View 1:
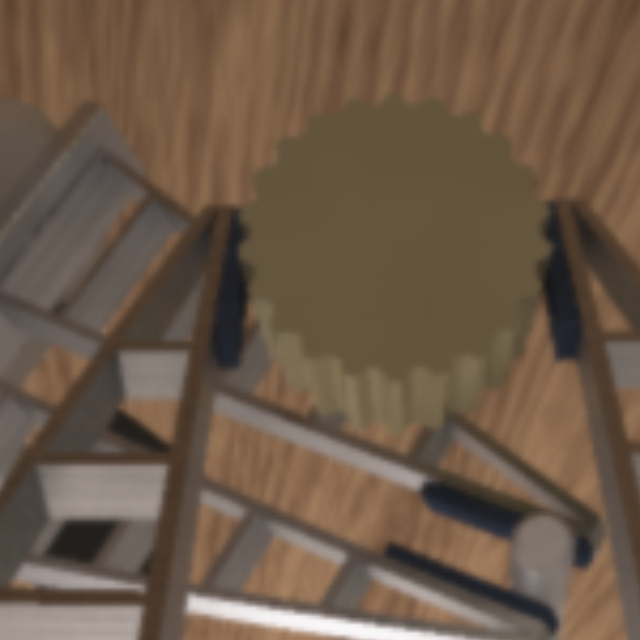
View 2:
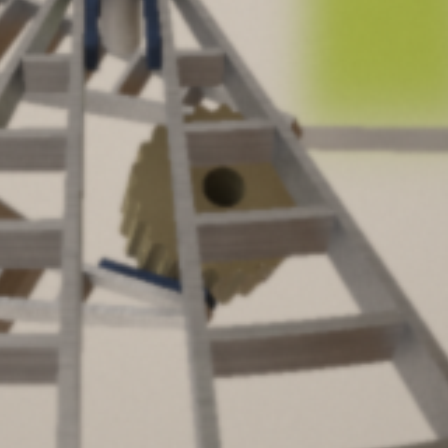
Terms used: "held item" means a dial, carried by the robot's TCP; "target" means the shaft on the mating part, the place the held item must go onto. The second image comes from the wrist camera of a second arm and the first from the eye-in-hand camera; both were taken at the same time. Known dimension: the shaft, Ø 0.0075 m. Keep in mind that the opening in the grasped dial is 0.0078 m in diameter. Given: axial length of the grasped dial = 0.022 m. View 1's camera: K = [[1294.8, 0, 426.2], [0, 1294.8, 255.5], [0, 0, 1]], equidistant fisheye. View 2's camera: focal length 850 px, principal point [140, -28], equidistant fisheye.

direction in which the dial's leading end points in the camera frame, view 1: [-0.01, 0.38, 0.93]
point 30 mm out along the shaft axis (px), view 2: [124, 127]
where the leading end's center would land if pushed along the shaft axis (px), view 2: [227, 167]
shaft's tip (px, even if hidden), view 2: [122, 41]
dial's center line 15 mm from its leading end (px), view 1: [395, 253]
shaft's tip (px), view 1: [543, 540]
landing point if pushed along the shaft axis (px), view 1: [400, 327]
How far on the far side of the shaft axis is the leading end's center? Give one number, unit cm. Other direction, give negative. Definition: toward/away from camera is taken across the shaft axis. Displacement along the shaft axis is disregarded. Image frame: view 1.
2.93
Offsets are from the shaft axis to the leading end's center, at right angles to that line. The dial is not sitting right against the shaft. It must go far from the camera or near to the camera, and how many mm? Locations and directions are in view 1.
Near to the camera, by 29.3 mm.
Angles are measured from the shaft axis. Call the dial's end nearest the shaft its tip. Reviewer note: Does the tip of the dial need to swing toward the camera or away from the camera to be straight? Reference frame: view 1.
The tip needs to swing 9° toward the camera.
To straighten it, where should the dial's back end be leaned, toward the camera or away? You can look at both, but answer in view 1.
It should be leaned away from the camera.
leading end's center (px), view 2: [224, 187]
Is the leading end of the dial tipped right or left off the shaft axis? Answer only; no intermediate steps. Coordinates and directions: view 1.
left
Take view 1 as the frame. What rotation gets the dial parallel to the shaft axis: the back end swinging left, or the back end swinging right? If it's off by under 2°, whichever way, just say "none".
left
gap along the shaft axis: 0.69 cm
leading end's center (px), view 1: [396, 301]
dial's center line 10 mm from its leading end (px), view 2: [213, 206]
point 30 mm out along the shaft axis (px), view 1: [551, 440]
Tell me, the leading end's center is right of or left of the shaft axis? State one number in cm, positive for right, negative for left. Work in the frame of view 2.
2.00
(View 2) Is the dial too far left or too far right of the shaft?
right
